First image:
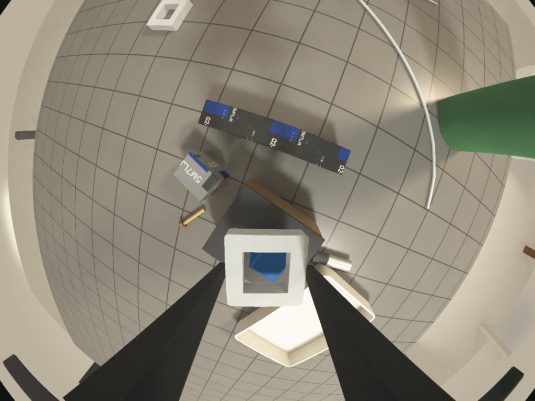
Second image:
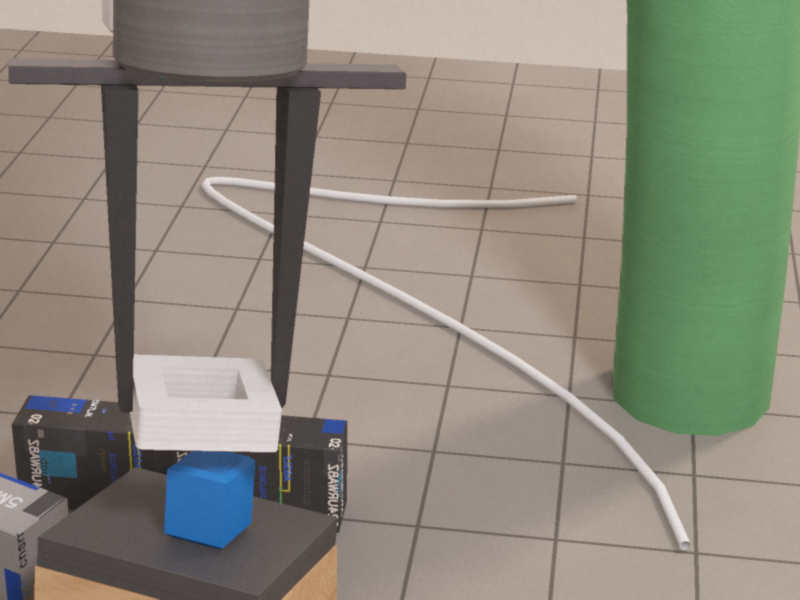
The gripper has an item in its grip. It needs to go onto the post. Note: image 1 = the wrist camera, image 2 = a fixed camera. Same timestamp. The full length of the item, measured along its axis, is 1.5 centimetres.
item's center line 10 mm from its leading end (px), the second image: (202, 396)
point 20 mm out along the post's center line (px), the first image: (271, 275)
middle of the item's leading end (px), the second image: (200, 422)
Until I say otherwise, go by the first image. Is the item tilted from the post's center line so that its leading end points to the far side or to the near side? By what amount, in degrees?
1 deg to the near side
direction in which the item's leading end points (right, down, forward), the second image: [-0.12, 0.94, 0.33]
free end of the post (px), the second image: (212, 459)
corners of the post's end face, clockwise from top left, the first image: (267, 247), (288, 261), (273, 280), (252, 267)
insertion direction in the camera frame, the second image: [-0.09, 0.95, 0.31]
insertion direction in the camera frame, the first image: [-0.04, -0.06, 1.00]
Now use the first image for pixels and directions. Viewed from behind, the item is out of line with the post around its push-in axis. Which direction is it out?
Counterclockwise
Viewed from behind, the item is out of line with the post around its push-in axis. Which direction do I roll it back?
Clockwise
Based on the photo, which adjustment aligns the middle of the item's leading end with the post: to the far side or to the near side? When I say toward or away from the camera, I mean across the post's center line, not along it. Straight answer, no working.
far side
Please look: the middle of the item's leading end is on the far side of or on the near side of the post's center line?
near side
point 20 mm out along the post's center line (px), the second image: (215, 408)
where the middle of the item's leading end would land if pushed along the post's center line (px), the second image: (198, 453)
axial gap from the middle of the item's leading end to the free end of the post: 12.5 mm
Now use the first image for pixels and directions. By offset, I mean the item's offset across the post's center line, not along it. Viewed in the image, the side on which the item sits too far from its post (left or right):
Left
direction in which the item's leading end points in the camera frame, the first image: [-0.07, -0.08, 0.99]
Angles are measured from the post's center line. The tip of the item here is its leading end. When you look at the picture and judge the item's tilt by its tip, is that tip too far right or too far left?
The tip is too far left.
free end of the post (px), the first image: (270, 264)
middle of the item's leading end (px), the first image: (264, 264)
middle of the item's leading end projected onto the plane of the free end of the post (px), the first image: (264, 257)
